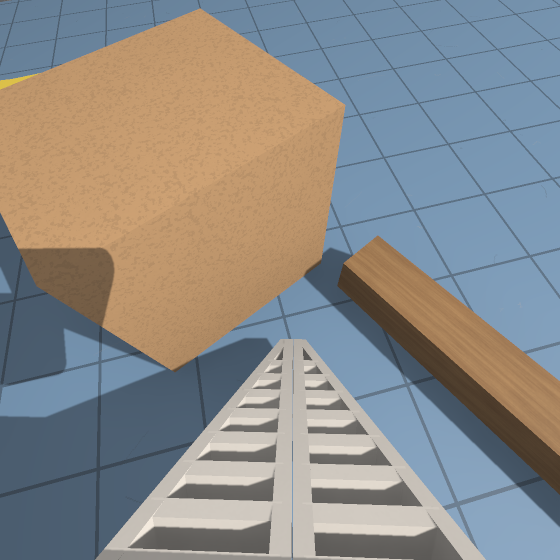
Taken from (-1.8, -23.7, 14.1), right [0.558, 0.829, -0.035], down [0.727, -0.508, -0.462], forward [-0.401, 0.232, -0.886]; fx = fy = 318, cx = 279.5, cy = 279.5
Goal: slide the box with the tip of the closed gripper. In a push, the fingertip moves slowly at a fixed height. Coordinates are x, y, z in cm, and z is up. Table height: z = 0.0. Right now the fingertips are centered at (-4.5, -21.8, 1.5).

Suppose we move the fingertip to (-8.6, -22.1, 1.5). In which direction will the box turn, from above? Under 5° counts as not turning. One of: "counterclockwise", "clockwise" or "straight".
straight
